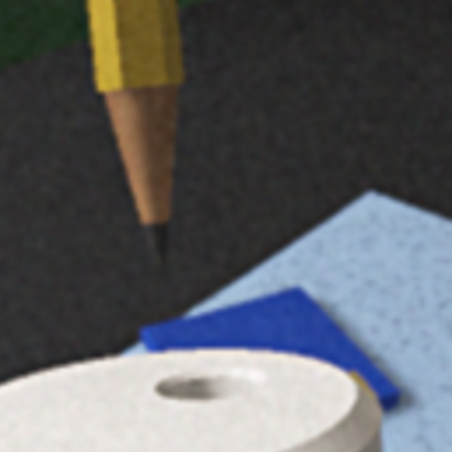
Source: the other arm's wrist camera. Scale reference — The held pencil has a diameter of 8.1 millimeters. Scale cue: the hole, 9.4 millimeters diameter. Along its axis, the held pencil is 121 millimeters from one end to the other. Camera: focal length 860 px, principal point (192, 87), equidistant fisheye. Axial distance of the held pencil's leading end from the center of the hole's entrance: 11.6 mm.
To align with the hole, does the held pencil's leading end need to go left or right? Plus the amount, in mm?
Right, 3.5 mm

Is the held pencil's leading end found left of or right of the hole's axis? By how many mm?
Left, 3.5 mm

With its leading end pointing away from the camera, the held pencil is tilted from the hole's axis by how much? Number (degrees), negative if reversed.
+2
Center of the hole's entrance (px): (209, 383)
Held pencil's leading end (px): (160, 264)
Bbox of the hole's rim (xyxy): [160, 369, 259, 399]
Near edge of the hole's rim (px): (212, 398)
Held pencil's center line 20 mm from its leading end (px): (137, 52)
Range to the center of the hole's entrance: 8.2 cm
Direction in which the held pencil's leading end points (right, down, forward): [0.11, 0.99, -0.01]
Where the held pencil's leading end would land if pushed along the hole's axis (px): (172, 382)
